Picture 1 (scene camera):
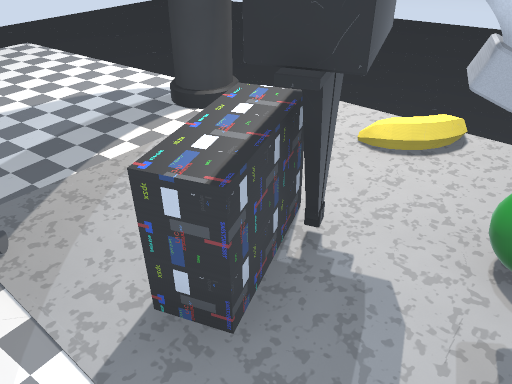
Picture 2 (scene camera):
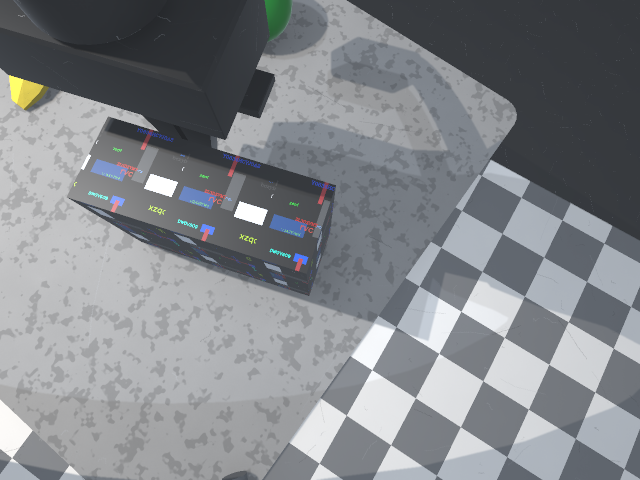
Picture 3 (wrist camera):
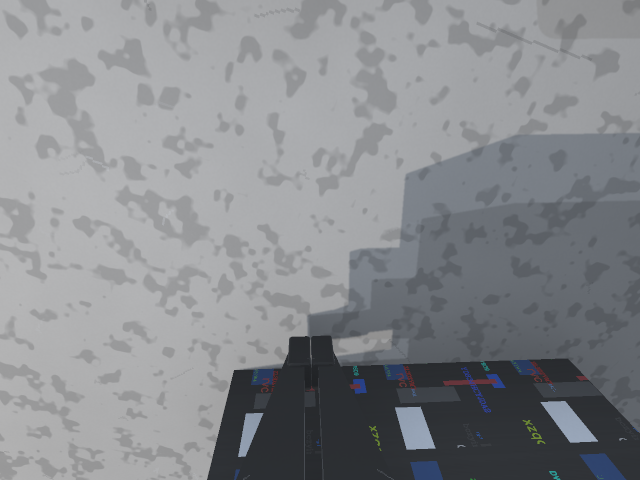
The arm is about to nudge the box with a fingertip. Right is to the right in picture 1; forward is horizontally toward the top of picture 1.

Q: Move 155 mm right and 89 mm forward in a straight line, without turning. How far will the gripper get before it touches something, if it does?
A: All the way
